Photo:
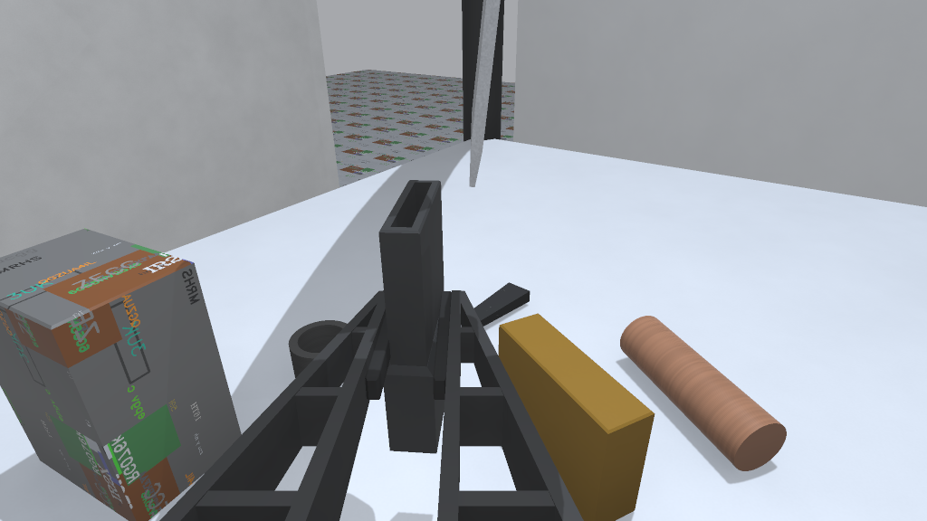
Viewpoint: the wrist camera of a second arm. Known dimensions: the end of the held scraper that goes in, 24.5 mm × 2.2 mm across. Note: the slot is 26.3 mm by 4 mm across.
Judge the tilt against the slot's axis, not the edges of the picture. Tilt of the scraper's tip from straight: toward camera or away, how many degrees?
Away, 6°

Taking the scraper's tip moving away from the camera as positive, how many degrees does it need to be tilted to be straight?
-6°

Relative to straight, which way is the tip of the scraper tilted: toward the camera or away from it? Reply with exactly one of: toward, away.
away

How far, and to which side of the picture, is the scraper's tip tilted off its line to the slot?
6° to the left

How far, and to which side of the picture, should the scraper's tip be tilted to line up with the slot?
6° to the right

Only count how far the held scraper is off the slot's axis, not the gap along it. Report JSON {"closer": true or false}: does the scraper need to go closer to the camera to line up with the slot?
{"closer": true}

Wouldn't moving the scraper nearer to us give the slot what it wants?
Yes

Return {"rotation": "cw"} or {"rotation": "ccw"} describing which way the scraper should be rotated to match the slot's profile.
{"rotation": "cw"}

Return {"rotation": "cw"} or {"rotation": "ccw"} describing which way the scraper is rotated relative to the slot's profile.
{"rotation": "ccw"}

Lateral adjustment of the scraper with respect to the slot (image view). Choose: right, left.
Left
